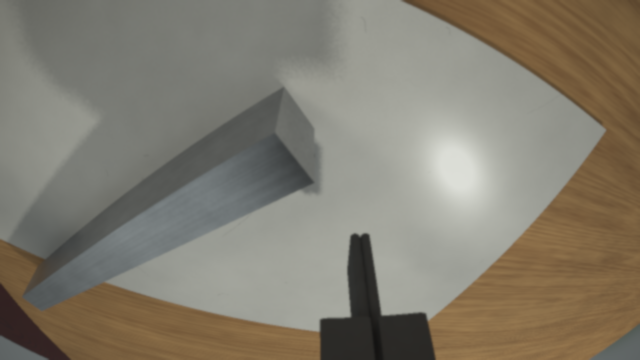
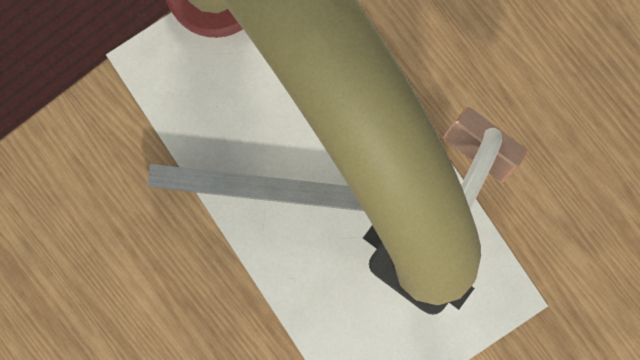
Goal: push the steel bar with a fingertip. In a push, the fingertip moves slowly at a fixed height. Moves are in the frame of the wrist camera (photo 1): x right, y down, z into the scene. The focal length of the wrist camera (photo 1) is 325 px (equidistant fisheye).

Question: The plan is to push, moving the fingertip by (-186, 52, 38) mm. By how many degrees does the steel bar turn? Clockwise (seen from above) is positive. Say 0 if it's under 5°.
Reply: 0
